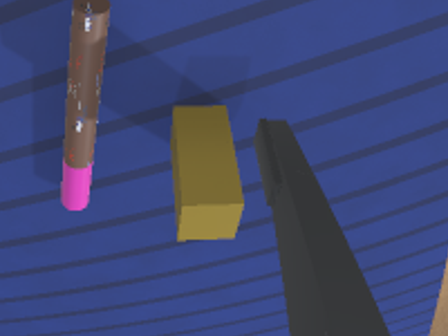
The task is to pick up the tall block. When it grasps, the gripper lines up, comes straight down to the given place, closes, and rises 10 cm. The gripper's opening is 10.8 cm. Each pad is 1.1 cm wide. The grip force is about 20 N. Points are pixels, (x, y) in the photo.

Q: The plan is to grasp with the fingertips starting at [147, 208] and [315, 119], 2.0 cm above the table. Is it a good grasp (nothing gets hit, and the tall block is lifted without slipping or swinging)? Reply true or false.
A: false
